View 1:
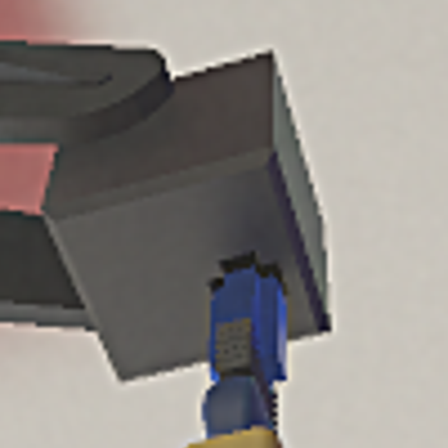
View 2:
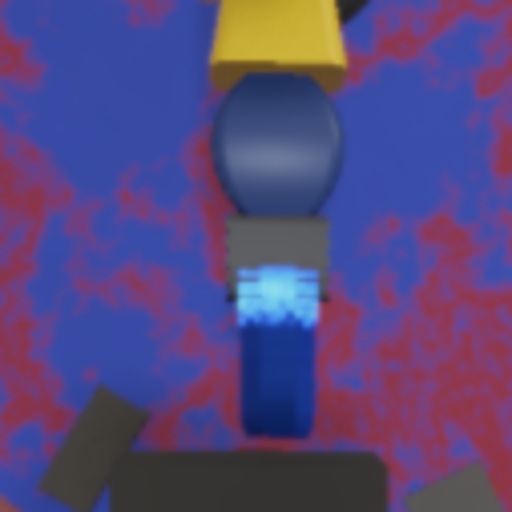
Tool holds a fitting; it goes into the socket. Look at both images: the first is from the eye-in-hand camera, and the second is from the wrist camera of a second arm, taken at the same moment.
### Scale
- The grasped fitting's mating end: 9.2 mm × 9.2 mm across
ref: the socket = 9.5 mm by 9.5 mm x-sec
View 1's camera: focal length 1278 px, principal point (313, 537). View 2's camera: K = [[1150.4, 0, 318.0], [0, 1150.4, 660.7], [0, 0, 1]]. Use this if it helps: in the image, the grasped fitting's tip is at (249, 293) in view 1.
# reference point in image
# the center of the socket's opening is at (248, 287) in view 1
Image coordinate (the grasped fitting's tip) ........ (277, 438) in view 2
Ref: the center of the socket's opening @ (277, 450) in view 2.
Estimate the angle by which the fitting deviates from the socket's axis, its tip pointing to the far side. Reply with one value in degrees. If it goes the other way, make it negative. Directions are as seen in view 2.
0
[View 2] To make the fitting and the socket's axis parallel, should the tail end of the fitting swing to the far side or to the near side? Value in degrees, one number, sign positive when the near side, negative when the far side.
0
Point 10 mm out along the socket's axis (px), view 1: (247, 326)
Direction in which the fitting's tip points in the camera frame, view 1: [-0.03, -0.67, 0.74]
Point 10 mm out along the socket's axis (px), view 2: (277, 368)
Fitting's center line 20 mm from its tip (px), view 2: (277, 271)
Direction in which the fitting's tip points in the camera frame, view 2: [-0.01, 0.98, 0.18]
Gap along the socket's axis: 2 mm
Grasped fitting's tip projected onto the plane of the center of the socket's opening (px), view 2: (277, 450)
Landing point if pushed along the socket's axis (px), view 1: (249, 287)
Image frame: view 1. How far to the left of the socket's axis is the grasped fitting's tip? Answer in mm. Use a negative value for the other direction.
0
